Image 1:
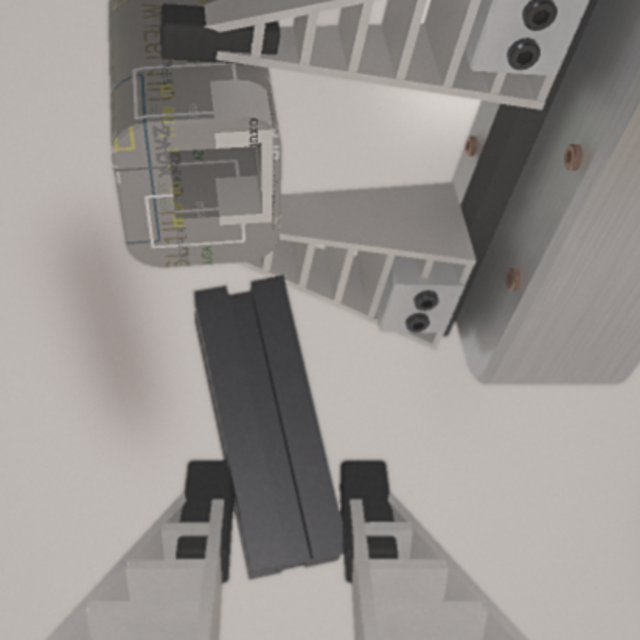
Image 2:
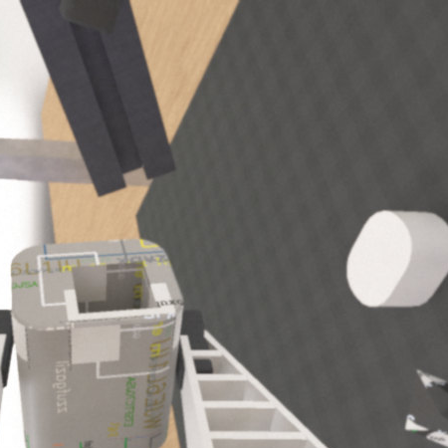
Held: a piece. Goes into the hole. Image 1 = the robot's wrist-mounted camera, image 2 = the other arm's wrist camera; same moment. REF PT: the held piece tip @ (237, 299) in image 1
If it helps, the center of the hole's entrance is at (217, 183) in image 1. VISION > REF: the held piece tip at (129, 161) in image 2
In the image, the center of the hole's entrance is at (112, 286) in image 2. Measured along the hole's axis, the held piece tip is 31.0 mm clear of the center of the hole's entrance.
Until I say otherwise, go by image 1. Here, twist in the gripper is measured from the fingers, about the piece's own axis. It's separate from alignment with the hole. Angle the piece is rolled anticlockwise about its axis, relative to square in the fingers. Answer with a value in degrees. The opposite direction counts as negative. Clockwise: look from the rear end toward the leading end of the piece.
-4
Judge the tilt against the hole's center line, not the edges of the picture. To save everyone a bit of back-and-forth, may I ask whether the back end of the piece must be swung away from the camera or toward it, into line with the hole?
Toward
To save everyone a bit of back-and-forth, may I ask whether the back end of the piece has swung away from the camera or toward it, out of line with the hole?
Away
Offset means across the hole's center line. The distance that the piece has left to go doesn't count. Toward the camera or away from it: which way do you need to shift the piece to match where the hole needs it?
Away
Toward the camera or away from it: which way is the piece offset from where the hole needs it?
Toward
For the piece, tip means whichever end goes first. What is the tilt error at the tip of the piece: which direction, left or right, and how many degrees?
Left, 6°
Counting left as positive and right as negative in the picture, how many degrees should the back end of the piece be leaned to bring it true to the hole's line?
6°
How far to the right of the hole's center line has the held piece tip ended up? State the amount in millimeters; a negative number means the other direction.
1.3
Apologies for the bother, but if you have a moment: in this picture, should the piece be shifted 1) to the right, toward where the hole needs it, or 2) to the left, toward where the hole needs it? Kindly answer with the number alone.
2
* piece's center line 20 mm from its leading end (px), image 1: (262, 411)
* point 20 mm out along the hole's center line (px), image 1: (225, 262)
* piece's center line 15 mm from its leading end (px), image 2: (106, 93)
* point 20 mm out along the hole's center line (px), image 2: (115, 208)
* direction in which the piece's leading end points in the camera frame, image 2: [0.31, 0.65, 0.70]
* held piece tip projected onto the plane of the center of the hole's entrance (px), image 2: (123, 289)
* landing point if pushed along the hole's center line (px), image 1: (223, 174)
